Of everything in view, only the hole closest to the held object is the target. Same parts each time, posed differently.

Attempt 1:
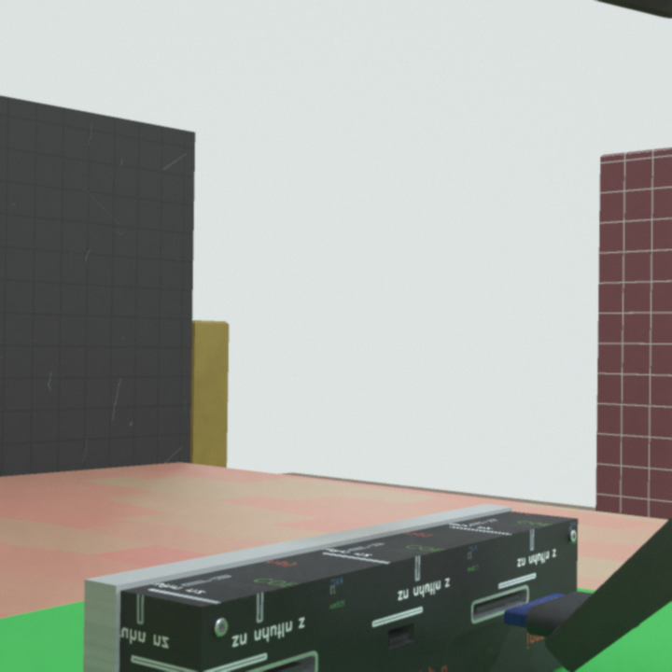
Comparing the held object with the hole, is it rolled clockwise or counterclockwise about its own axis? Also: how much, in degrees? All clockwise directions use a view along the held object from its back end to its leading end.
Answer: 0°
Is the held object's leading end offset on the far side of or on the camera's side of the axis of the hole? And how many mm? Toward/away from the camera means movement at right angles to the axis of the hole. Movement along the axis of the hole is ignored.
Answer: 0 mm
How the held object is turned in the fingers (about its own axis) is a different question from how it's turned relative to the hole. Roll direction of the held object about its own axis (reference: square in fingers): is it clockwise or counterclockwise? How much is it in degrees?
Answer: clockwise, 15°
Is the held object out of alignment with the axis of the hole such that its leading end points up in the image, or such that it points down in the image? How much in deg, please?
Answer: 0°
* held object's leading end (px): x=530, y=608
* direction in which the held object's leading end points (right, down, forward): [-0.79, 0.00, 0.61]
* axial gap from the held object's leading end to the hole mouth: 10 mm

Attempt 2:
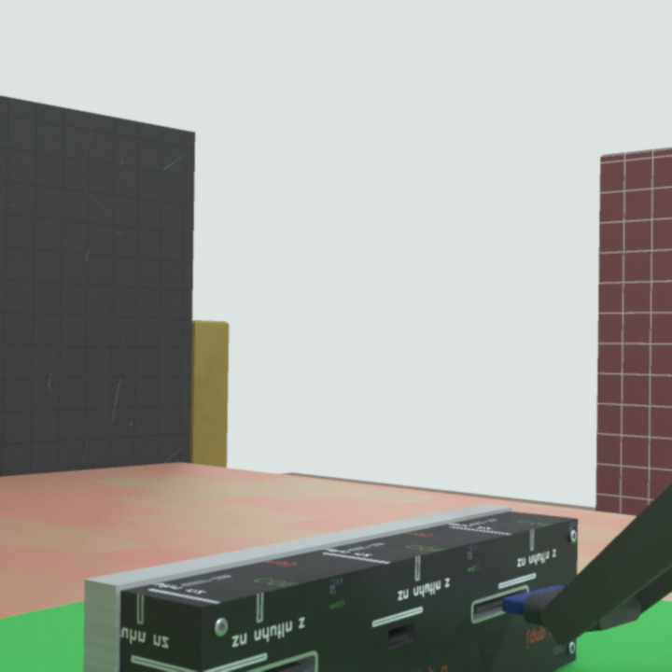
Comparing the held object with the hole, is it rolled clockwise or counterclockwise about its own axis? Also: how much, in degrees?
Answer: clockwise, 1°
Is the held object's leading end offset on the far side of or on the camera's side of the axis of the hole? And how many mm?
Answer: far side, 1 mm
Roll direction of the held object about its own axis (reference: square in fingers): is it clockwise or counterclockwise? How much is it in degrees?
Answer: clockwise, 1°
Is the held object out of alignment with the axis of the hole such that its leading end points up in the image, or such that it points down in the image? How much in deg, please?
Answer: up, 2°
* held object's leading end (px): x=530, y=597
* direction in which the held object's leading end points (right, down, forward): [-0.77, -0.02, 0.64]
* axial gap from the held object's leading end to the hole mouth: 10 mm

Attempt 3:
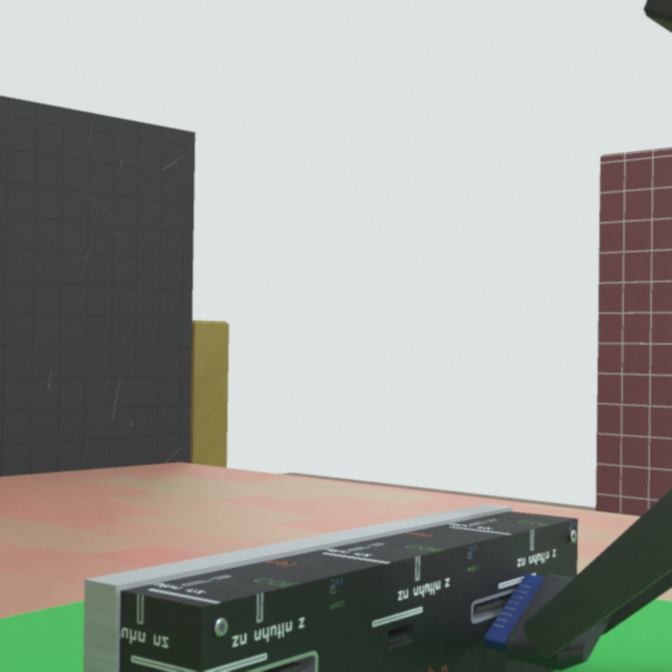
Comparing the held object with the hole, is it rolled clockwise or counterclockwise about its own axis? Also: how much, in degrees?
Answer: counterclockwise, 28°
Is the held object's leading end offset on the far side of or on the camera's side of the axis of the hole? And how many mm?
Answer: far side, 2 mm
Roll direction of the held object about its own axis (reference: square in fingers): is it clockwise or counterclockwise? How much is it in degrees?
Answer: counterclockwise, 28°
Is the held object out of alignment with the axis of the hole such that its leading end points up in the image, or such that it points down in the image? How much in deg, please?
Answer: up, 3°
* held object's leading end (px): x=506, y=609
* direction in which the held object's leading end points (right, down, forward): [-0.83, -0.07, 0.55]
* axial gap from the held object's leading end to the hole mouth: 1 mm

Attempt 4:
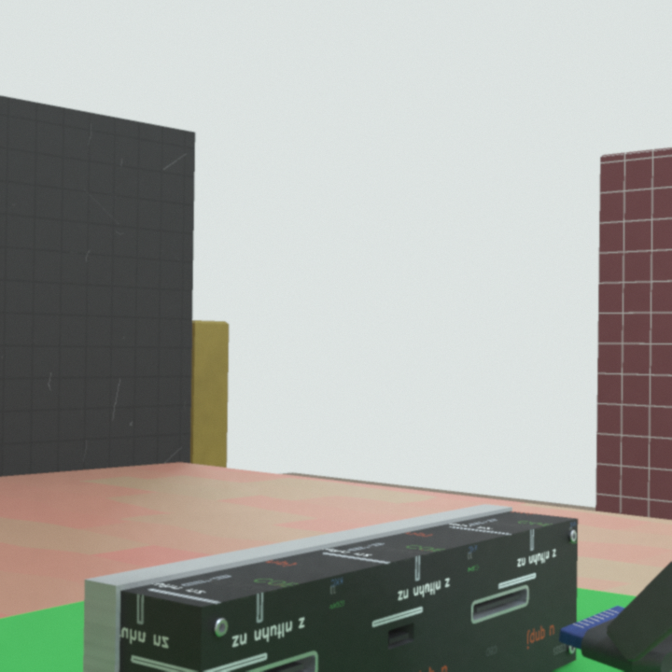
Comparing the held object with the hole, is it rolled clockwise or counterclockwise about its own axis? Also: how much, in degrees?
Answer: counterclockwise, 4°
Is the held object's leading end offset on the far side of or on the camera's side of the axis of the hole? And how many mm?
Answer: far side, 2 mm
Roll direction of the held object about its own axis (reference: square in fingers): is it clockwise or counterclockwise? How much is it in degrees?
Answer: counterclockwise, 20°
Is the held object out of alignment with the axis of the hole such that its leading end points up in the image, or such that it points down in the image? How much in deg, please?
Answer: up, 8°
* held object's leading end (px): x=589, y=623
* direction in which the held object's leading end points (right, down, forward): [-0.73, -0.14, 0.67]
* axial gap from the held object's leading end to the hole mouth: 30 mm

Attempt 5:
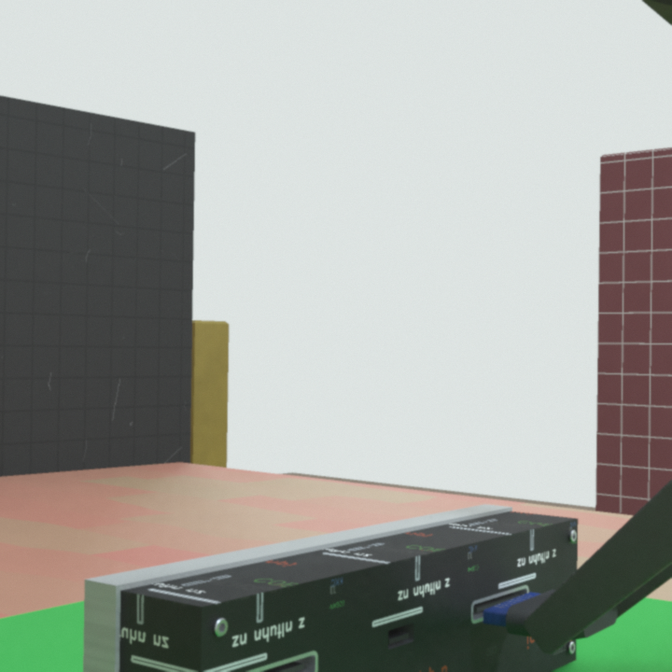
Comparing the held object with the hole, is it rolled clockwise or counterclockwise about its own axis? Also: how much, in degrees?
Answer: 0°
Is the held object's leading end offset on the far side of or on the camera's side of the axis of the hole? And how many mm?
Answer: camera's side, 3 mm
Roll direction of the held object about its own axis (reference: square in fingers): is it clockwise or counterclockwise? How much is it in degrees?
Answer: 0°
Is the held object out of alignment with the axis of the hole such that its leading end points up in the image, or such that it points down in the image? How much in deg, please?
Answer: down, 1°
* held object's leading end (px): x=507, y=607
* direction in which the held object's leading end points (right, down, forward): [-0.83, 0.00, 0.56]
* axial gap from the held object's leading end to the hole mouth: 4 mm

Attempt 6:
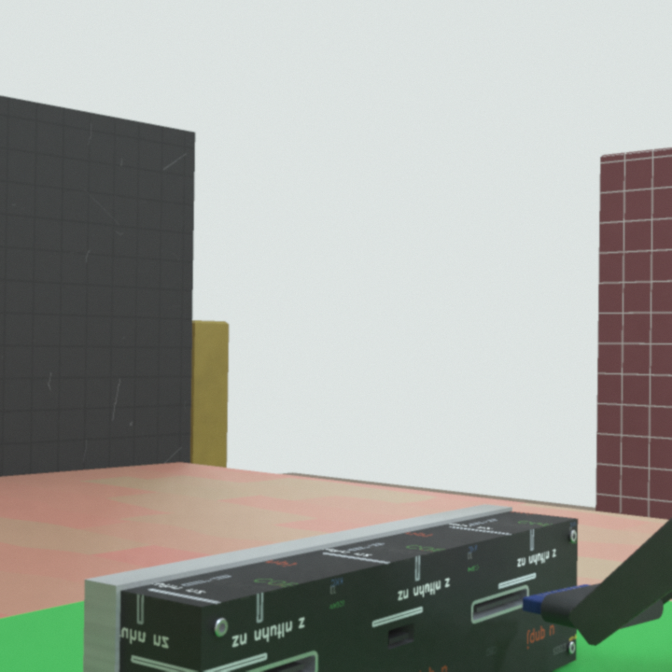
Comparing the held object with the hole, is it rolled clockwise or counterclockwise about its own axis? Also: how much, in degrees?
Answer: 0°
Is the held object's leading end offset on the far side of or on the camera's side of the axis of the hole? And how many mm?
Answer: far side, 10 mm
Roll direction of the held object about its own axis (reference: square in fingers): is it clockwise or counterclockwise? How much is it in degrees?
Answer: 0°
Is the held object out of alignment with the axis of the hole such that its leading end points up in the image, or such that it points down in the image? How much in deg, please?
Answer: up, 2°
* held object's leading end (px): x=555, y=597
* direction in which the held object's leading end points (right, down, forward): [-0.68, 0.00, 0.73]
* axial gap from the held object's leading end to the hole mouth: 13 mm

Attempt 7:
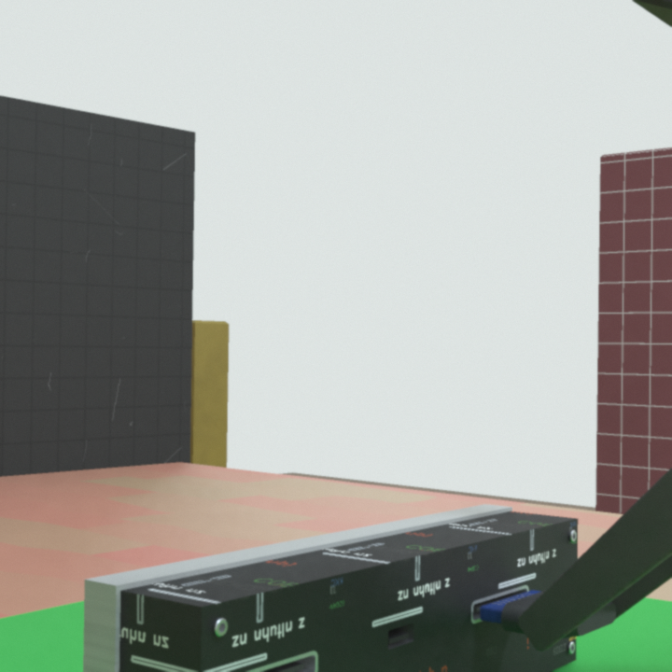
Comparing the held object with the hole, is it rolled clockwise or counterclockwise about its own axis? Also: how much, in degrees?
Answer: 0°
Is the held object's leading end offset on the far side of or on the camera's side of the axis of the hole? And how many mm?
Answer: 0 mm
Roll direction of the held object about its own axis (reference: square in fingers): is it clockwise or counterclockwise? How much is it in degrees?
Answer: 0°
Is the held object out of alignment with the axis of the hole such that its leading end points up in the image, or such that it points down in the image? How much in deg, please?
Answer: 0°
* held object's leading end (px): x=507, y=604
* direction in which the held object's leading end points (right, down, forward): [-0.79, -0.01, 0.61]
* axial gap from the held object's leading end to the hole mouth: 2 mm

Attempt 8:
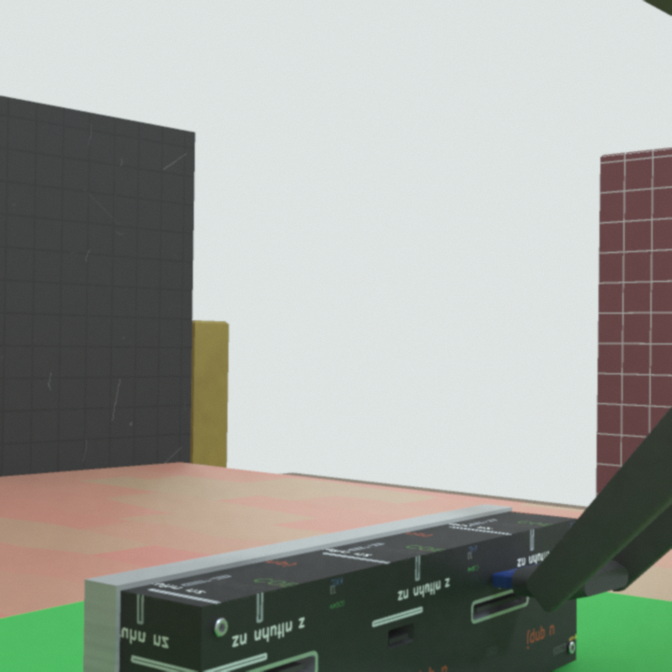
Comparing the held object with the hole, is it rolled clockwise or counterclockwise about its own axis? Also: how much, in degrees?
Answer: 0°
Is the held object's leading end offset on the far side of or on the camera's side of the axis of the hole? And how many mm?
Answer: far side, 9 mm
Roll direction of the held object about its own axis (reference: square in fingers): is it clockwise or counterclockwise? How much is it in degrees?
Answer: 0°
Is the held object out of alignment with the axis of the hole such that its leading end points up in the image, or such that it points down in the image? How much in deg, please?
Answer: down, 2°
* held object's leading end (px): x=521, y=573
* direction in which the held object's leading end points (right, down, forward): [-0.74, 0.05, 0.67]
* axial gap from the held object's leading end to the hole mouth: 2 mm
